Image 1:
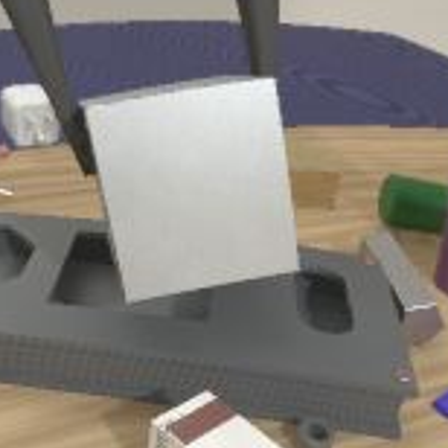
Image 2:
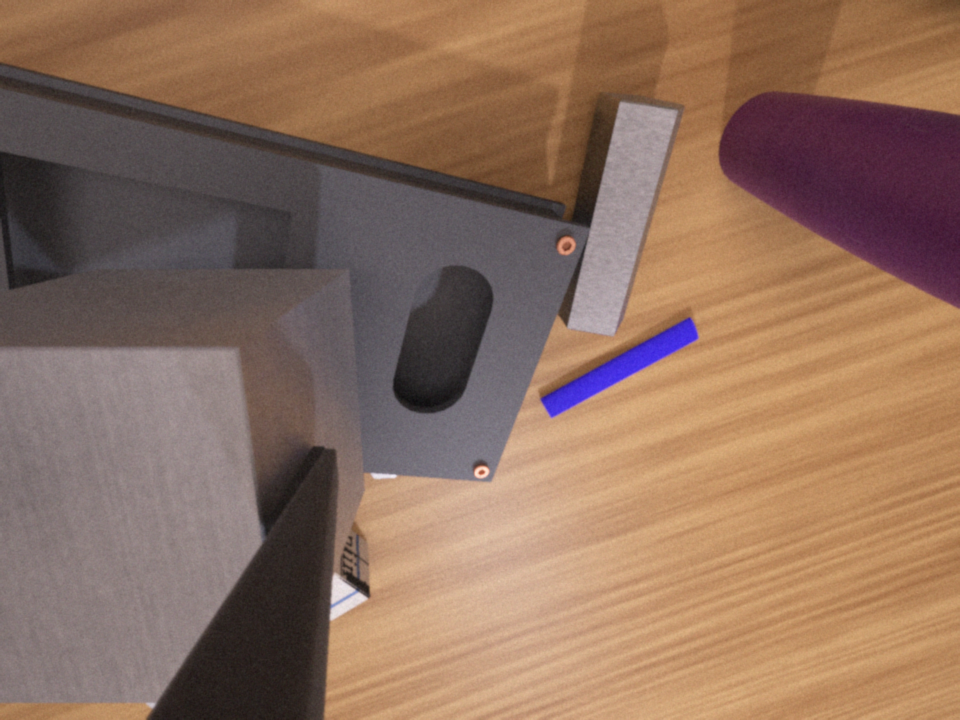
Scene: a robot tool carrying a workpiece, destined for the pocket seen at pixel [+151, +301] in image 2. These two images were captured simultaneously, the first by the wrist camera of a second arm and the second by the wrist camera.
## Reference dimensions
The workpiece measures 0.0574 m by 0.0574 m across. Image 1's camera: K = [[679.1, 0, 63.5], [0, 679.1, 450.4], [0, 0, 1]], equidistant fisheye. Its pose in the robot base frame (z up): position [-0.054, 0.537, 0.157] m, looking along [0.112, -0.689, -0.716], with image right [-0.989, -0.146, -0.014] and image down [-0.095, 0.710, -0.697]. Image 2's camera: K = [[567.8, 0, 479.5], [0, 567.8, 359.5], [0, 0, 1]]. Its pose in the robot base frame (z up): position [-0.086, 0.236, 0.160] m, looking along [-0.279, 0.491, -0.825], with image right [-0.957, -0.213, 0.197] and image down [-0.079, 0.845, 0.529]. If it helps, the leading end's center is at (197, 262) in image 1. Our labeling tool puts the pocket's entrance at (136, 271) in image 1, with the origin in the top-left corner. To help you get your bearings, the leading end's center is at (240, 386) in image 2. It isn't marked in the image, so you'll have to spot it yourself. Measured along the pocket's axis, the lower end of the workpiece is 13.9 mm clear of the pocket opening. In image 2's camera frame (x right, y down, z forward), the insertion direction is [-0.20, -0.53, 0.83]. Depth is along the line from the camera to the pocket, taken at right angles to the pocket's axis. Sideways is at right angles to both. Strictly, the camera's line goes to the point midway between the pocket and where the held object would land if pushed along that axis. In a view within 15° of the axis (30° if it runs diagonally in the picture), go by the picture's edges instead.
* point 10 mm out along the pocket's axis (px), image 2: (139, 320)

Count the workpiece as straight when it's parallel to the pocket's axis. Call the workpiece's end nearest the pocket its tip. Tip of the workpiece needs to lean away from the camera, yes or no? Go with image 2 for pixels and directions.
No

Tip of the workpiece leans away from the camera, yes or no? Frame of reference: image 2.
Yes
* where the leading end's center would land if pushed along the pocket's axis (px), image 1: (193, 294)
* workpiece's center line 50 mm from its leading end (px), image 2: (115, 495)
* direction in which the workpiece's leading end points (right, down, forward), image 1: [0.22, 0.83, 0.51]
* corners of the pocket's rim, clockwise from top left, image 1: (77, 230), (214, 245), (207, 322), (45, 302)
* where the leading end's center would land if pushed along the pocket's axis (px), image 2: (248, 356)
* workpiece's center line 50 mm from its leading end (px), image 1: (173, 125)

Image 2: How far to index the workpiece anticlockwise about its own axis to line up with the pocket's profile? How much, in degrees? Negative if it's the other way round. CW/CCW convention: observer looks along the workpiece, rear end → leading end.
-15

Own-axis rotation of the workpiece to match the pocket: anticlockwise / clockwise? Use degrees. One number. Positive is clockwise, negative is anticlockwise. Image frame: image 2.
15
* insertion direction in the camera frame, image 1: [0.01, 0.70, 0.72]
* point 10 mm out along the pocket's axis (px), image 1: (137, 248)

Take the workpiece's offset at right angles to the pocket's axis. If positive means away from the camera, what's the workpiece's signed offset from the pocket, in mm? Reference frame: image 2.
+5.6 mm

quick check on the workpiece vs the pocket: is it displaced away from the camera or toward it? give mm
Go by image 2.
away from the camera, 5.6 mm

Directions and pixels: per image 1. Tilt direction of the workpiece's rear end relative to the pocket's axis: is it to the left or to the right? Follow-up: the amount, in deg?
left, 14 degrees

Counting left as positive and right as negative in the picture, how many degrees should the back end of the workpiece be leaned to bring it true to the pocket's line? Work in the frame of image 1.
-14°
